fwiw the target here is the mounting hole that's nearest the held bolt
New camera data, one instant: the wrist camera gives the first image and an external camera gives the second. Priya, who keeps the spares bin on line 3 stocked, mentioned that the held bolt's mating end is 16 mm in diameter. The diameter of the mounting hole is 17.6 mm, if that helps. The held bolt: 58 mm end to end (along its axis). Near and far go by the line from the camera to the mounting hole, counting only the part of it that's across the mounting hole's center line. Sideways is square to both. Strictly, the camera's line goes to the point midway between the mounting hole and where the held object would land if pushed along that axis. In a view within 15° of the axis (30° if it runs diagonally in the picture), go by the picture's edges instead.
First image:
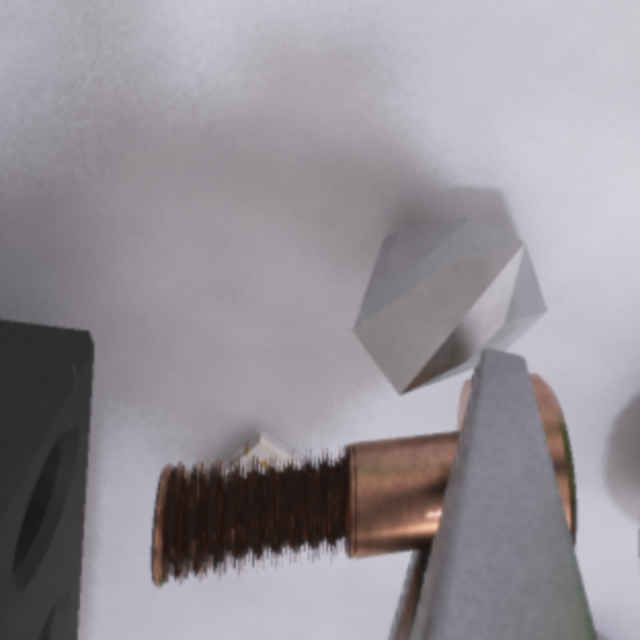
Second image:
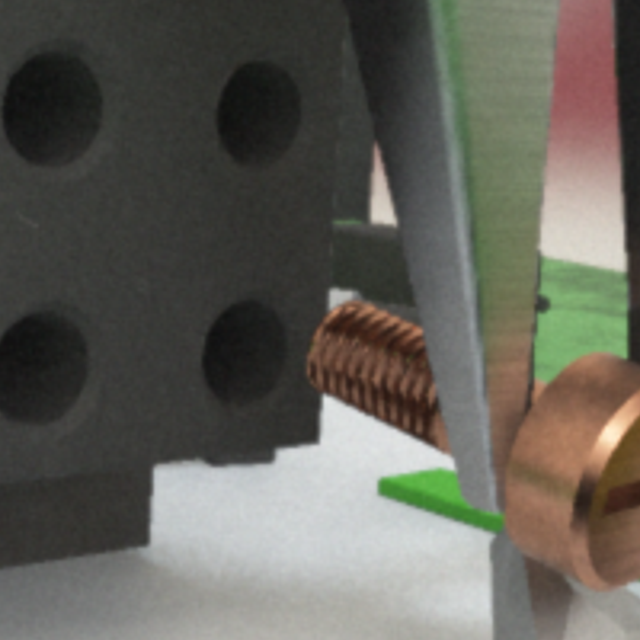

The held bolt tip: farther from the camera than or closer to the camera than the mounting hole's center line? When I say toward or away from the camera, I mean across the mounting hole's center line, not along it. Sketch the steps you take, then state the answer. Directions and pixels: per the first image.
The first image: leading end at (159, 524), mounting hole at (47, 504)
The second image: leading end at (339, 346), mounting hole at (252, 355)
Let g be the gap along the axis, d the offset away from the first image's camera, and s the offset downward in the first image
s ≈ 1.2 mm
In the first image it looks 15.0 mm out along the axis: 0.97 g + 0.22 d = 15.0
In the second image it looks -5.1 mm across the axis (down is positive): 0.78 d - 0.62 s = -5.1
Solving: g = 16.7 mm, d = -5.6 mm
=> closer
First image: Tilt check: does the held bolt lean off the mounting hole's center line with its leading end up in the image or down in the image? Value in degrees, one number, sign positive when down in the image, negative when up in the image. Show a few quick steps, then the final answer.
Leading end at (159, 524)
30 mm back along its center line: (374, 496)
If it were straight, that would be at (370, 544)
The difference has a component of 47.9 px up in the image
At about 7.79 px/mm, that's 47.9 / 7.79 = 6.1 mm
Its rear end leans asin(6.1 / 30) = 12° that way, so its leading end points down in the image
=> 12
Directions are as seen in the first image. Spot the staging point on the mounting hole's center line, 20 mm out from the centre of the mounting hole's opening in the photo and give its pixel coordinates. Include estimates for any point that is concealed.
(190, 517)
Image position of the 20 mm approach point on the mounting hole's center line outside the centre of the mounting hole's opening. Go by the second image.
(332, 379)
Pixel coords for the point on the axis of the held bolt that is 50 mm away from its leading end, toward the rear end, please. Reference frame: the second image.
(601, 468)
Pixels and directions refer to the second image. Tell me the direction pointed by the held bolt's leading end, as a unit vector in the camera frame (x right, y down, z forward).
[-0.67, -0.25, 0.70]
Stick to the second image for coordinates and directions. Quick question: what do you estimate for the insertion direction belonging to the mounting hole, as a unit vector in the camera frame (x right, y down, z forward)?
[-0.60, -0.08, 0.79]
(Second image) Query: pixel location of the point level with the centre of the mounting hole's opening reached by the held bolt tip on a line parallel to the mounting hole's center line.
(273, 328)
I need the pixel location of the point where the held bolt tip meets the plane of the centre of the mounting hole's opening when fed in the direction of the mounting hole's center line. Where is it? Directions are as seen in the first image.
(34, 512)
